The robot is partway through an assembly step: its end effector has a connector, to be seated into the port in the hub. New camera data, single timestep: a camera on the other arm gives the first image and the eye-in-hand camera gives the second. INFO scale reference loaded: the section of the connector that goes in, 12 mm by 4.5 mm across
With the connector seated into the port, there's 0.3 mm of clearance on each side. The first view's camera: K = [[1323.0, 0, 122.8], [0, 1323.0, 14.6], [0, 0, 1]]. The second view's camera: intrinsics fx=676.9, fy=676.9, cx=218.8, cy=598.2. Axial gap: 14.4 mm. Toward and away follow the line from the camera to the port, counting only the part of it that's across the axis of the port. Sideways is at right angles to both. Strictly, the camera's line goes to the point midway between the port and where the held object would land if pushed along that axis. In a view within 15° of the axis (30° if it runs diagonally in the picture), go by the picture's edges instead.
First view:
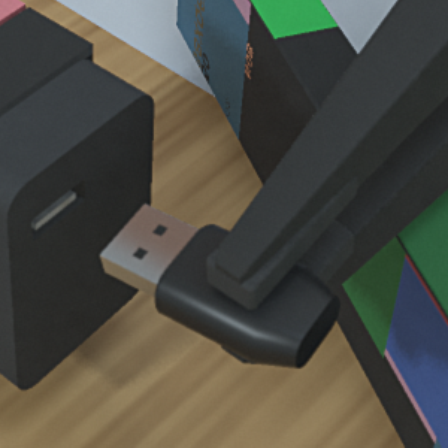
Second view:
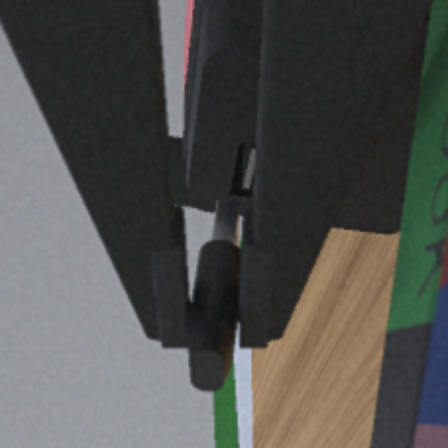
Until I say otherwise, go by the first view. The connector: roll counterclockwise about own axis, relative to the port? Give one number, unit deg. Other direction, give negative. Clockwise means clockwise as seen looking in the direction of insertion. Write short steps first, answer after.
Across its tip, its midline runs from (101, 263) to (146, 211)
Matched to the port, that would run from (100, 259) to (147, 215)
So it's rolled about 9° counterclockwise
So: 9
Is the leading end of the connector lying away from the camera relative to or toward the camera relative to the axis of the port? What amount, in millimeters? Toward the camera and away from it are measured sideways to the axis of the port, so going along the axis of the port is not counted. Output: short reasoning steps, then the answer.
The first view: tip at (124, 237), port at (59, 209)
The second view: tip at (228, 225), port at (246, 171)
Let g be the gap along the axis, d the offset away from the first view's camera, and s the offset downward in the first view
s ≈ -2.3 mm
In the first view it looks 11.1 mm out along the axis: 0.88 g + 0.48 d = 11.1
In the second view it looks -3.8 mm across the axis (right is positive): 0.92 d + 0.38 s = -3.8
Solving: g = 14.3 mm, d = -3.2 mm
So: toward, 3.2 mm
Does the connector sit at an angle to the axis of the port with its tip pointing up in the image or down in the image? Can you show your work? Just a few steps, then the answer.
Tip at (124, 237)
30 mm back along its center line: (283, 315)
If it were straight, that would be at (276, 339)
The difference has a component of 23.0 px up in the image
At about 6.85 px/mm, that's 23.0 / 6.85 = 3.4 mm
Its rear end leans asin(3.4 / 30) = 7° that way, so its tip points down in the image
So: down
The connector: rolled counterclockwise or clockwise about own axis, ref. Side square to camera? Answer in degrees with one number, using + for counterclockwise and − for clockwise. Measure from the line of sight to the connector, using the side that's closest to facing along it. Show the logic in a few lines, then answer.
Across its tip, its midline runs from (101, 263) to (146, 211)
Square to the camera, that would run from (107, 271) to (140, 202)
So it's rolled about 29° clockwise
So: -29
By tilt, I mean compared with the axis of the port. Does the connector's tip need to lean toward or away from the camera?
It needs to lean toward the camera.
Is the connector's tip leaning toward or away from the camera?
It's leaning away from the camera.
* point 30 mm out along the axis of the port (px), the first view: (199, 305)
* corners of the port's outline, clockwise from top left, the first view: (31, 220), (84, 178), (84, 200), (32, 241)
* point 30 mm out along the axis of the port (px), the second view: (247, 293)
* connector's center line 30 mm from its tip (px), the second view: (210, 346)
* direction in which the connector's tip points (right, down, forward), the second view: [0.12, -0.94, 0.32]
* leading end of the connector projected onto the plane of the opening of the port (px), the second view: (227, 168)
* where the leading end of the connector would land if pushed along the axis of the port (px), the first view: (58, 193)
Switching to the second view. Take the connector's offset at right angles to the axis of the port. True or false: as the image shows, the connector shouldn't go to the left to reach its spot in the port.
True
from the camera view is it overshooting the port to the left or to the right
to the left
